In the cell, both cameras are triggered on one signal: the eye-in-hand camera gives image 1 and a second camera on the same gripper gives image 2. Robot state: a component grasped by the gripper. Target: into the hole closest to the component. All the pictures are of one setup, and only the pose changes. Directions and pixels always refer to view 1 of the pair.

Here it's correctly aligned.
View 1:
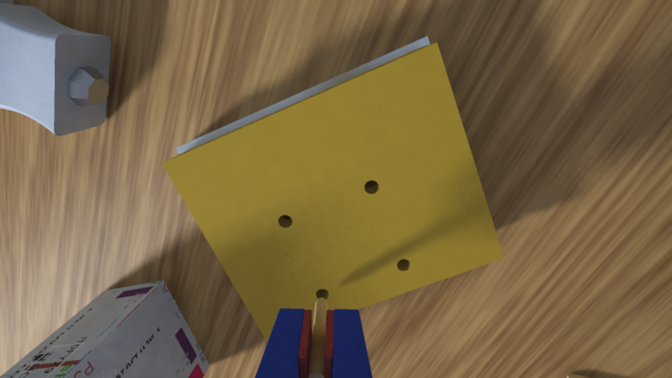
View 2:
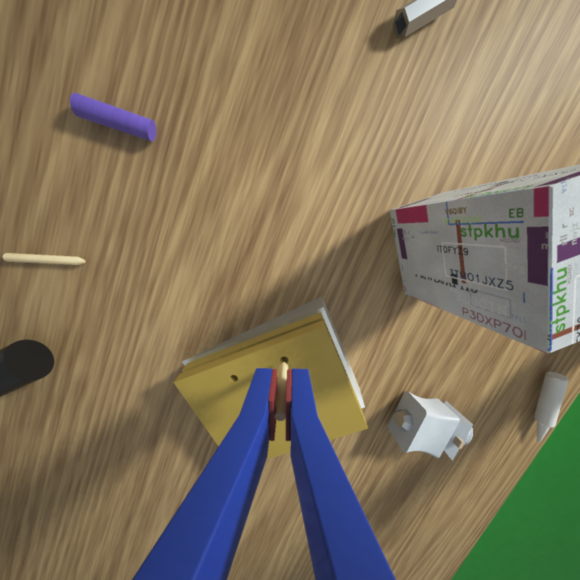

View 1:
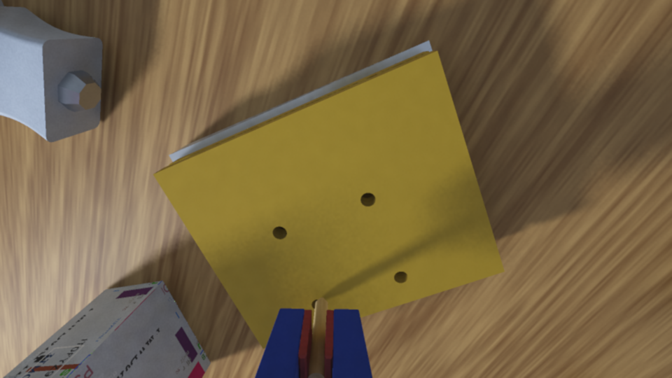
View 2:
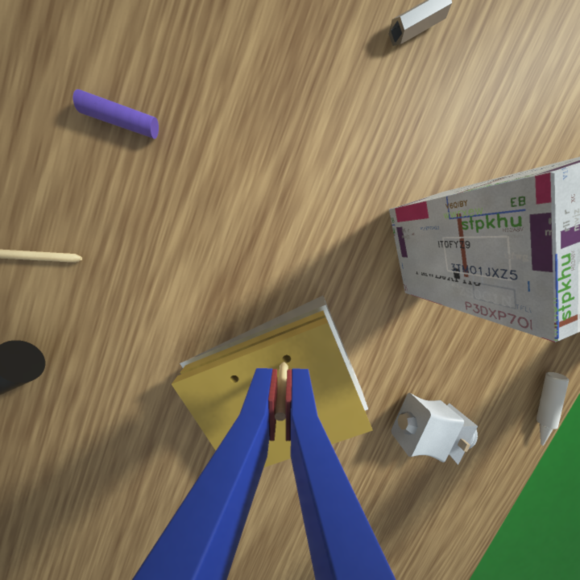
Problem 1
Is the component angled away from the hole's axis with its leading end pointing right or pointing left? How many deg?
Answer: 1 degree left

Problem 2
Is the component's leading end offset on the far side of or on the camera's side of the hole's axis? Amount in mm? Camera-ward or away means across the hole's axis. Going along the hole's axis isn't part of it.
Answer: 3 mm to the camera's side

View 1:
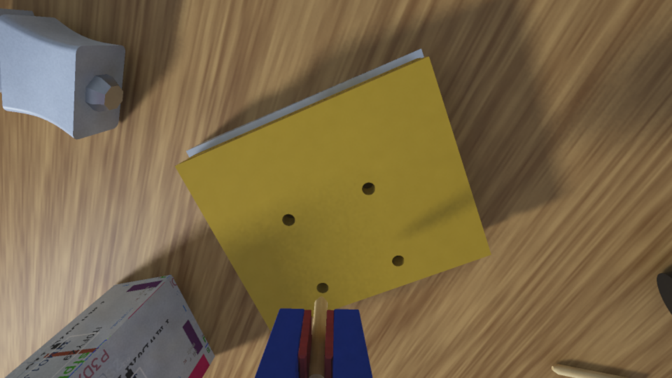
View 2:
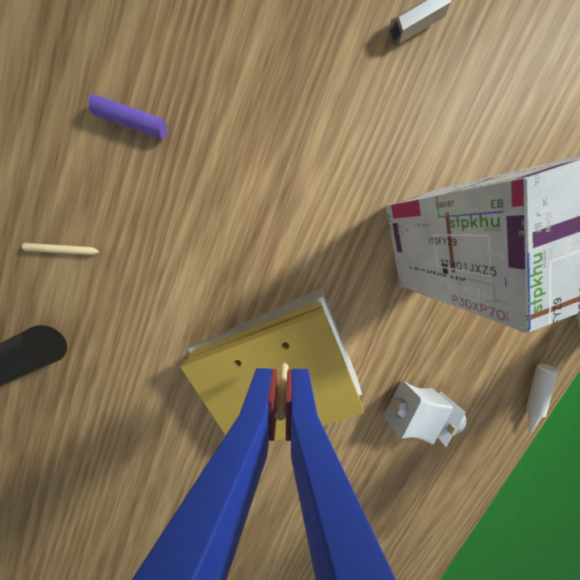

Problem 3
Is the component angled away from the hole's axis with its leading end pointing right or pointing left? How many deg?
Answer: 1 degree left

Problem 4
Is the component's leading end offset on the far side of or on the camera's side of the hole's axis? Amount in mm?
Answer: 4 mm to the camera's side
